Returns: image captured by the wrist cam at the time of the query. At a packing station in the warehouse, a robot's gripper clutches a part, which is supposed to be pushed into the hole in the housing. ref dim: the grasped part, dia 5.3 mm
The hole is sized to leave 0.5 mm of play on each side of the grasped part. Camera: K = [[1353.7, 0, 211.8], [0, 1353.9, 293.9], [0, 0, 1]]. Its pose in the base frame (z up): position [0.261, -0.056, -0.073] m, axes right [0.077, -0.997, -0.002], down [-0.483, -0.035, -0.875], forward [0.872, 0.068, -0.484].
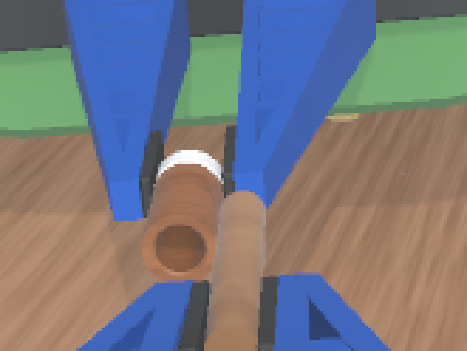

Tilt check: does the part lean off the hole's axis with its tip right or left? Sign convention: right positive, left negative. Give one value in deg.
0

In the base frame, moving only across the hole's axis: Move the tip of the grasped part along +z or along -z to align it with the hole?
-z

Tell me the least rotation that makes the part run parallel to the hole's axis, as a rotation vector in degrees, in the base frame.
[0, -2, 0]

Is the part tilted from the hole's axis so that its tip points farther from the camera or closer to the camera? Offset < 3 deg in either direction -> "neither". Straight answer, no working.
neither

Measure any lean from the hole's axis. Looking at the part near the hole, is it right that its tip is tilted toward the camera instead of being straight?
No

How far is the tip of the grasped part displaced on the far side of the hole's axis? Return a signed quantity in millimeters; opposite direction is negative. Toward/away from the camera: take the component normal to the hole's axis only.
-10

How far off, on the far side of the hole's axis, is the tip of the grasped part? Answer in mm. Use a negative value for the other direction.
-10

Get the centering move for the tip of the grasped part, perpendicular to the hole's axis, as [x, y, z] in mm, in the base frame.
[-0.6, 8.1, -9.6]

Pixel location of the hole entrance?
[179, 250]

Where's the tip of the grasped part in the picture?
[242, 212]

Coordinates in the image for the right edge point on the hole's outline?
[204, 253]

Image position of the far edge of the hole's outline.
[177, 272]

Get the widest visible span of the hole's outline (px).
50 px

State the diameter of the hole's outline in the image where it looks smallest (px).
45 px

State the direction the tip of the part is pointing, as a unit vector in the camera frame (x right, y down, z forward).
[0.05, -0.43, 0.90]

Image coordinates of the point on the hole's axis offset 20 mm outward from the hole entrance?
[167, 325]

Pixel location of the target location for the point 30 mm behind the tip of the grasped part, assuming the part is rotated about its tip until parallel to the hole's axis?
[234, 337]

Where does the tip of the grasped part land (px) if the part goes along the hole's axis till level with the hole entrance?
[245, 180]

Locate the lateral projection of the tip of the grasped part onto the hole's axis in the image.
[173, 285]
